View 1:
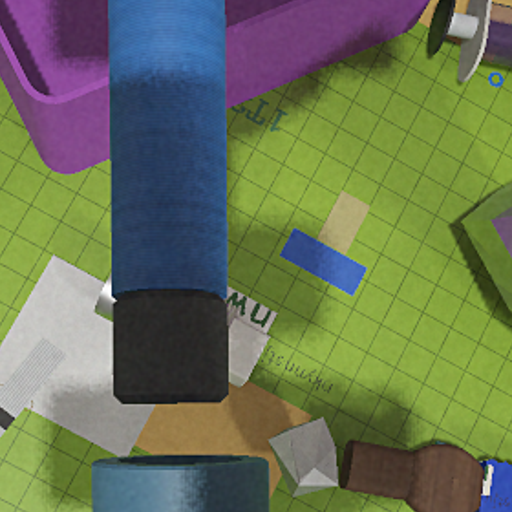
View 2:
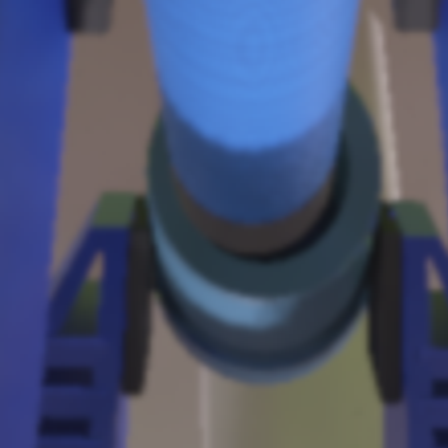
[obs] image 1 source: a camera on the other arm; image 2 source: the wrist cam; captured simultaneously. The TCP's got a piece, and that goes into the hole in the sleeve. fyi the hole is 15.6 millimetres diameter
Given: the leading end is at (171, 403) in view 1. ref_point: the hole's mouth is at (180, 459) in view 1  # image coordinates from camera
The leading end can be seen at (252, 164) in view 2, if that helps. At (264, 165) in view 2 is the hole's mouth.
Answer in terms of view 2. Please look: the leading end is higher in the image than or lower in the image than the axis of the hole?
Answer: Lower
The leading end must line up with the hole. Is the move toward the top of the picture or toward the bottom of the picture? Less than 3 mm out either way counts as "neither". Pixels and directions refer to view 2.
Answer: neither
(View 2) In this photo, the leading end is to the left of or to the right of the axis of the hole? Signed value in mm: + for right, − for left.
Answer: -1.1
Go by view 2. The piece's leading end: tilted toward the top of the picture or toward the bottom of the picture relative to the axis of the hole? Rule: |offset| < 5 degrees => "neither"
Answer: neither
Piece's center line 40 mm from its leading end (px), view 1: (167, 67)
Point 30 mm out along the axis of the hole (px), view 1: (177, 213)
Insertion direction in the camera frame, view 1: [0.01, 1.00, 0.03]
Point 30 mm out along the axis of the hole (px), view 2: (266, 72)
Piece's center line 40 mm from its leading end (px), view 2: (252, 24)
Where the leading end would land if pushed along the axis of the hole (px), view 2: (252, 182)
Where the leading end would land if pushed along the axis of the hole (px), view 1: (171, 460)
